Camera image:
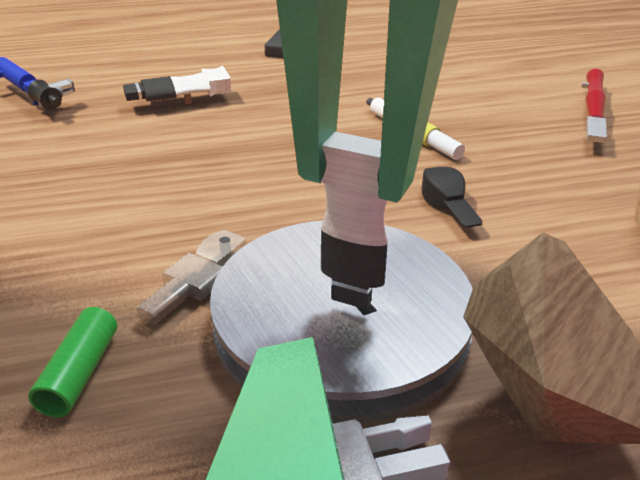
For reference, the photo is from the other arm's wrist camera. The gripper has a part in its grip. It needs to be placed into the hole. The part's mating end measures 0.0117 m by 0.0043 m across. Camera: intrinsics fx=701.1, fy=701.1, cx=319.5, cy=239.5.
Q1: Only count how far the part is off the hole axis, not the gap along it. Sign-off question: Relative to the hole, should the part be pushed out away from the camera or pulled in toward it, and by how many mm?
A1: Out away from the camera, 6 mm

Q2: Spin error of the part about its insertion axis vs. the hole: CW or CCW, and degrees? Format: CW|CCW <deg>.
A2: CCW 38

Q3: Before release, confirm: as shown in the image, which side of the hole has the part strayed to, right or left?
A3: Left
